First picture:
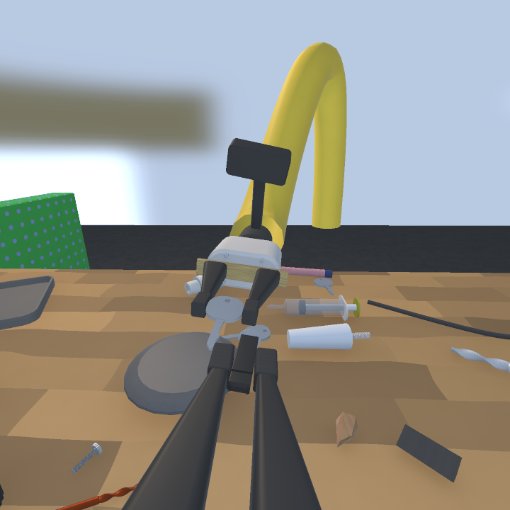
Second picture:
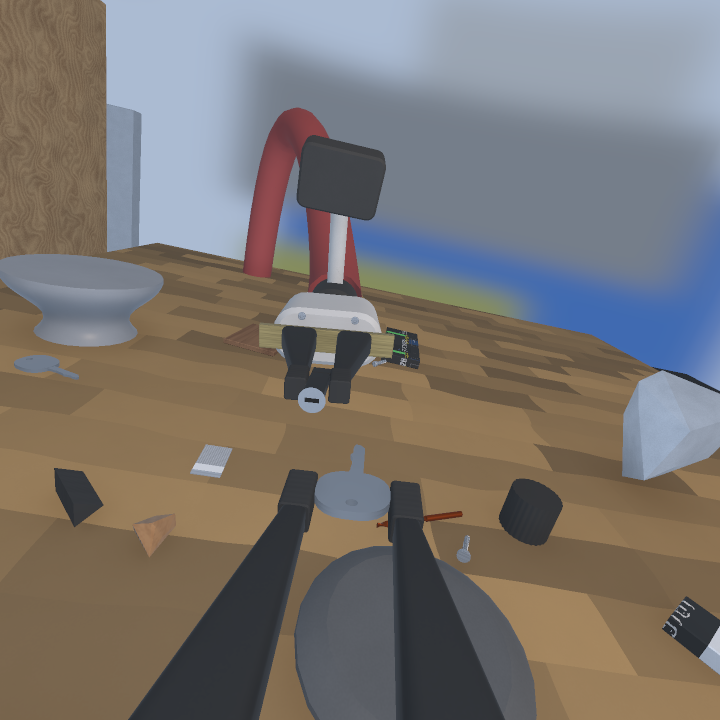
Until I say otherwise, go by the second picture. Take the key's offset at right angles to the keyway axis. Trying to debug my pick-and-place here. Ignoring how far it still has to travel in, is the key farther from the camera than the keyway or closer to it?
Farther
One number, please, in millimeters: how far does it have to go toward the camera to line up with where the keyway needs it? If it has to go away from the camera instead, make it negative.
+13.2 mm
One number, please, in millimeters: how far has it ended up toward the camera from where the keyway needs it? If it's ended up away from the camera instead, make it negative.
-13.2 mm
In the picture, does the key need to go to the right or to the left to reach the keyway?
It needs to go to the left.
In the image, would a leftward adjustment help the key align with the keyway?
Yes
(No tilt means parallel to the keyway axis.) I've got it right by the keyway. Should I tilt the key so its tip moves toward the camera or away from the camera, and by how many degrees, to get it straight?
Tip toward the camera, 7°
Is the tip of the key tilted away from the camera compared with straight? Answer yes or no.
yes
